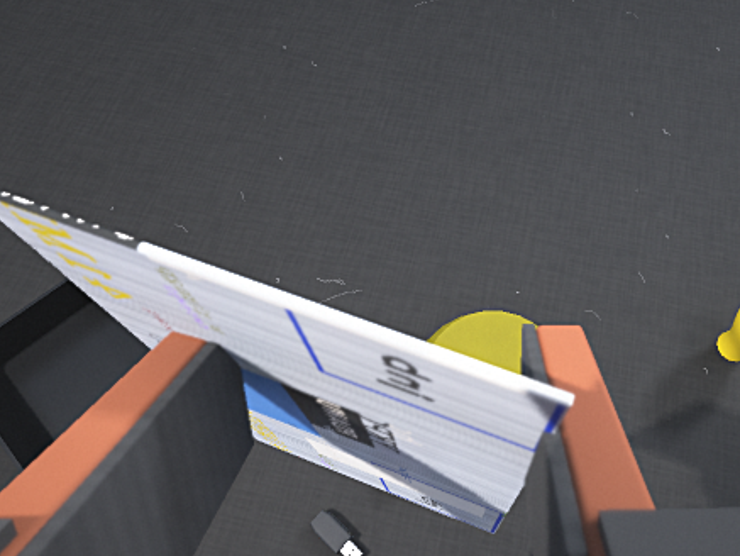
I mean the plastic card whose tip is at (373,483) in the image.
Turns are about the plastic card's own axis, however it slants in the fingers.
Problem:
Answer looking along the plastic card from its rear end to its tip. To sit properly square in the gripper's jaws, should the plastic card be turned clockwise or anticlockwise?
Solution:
anticlockwise
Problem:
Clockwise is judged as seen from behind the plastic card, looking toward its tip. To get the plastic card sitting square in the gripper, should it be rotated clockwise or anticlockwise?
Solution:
anticlockwise
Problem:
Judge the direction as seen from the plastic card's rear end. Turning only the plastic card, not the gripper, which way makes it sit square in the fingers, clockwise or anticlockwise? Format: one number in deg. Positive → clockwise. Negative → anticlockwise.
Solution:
-21
